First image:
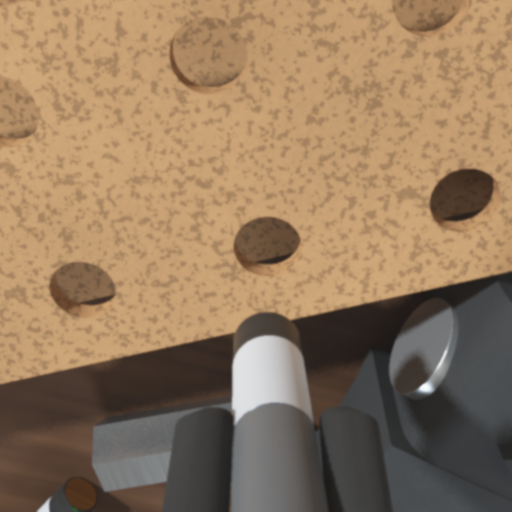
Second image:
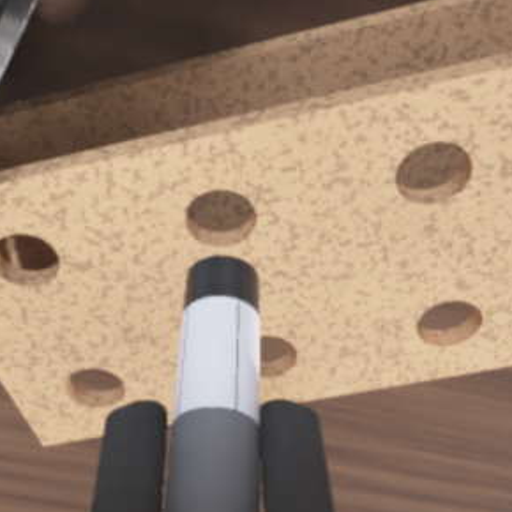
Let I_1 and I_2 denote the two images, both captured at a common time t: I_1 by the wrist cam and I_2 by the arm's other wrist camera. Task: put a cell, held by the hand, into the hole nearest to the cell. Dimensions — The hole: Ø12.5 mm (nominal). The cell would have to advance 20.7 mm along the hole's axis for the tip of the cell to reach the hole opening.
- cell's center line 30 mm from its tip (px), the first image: (276, 470)
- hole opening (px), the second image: (220, 219)
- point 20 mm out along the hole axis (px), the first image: (266, 309)
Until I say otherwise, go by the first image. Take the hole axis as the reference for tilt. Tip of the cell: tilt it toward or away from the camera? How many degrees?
Toward, 7°
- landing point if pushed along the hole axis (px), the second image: (220, 193)
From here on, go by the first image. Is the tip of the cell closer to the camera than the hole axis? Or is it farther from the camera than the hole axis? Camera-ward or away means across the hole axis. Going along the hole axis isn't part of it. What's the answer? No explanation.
farther
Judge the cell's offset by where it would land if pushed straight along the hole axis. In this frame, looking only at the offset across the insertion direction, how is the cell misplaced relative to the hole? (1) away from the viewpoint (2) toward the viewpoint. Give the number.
1
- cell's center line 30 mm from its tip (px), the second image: (213, 479)
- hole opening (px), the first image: (267, 247)
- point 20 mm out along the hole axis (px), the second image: (222, 301)
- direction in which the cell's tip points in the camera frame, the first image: [-0.05, -0.34, 0.94]
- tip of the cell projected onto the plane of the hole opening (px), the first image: (267, 272)
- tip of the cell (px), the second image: (222, 278)
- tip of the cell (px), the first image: (266, 340)
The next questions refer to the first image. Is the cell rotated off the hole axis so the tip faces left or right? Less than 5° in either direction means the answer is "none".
none
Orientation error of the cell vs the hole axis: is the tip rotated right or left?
left
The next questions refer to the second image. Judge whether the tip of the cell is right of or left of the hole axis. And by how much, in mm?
right, 0.1 mm
